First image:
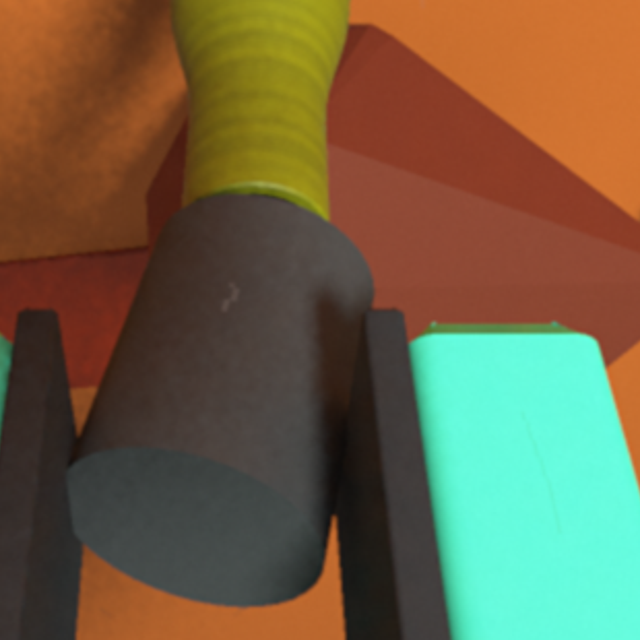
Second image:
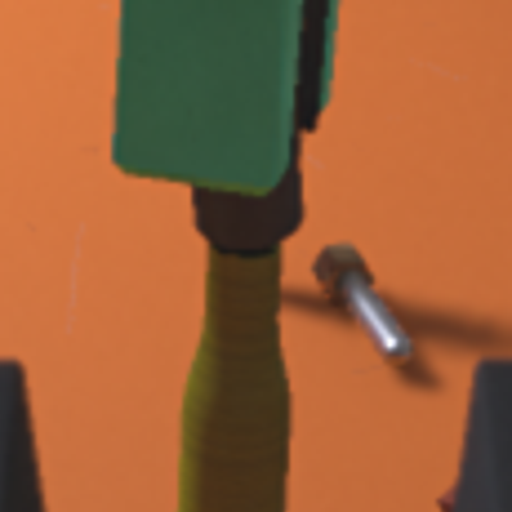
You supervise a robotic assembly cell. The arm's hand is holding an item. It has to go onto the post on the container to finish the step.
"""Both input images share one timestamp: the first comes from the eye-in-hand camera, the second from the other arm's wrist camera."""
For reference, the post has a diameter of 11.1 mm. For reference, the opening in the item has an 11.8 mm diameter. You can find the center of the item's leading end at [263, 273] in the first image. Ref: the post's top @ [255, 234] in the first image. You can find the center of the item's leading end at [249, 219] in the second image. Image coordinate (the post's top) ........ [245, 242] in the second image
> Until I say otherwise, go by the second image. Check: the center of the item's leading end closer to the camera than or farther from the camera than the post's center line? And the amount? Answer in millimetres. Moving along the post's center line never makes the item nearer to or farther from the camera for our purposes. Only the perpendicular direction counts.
Farther, 0.6 mm
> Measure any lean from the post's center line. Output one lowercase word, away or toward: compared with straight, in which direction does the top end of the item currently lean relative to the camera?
toward
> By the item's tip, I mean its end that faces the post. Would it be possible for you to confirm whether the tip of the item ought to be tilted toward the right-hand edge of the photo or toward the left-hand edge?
It ought to be tilted toward the left-hand edge.
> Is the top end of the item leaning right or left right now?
Left
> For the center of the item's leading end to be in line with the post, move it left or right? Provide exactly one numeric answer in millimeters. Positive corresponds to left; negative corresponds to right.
0.4
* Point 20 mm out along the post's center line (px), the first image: [250, 488]
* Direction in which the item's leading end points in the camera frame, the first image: [0.25, -0.61, 0.76]
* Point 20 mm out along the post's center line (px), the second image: [252, 113]
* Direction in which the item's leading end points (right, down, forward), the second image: [0.07, 0.89, 0.46]
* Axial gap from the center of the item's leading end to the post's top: 3.4 mm
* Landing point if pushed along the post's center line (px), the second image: [248, 240]
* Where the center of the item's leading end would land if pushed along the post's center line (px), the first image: [263, 236]
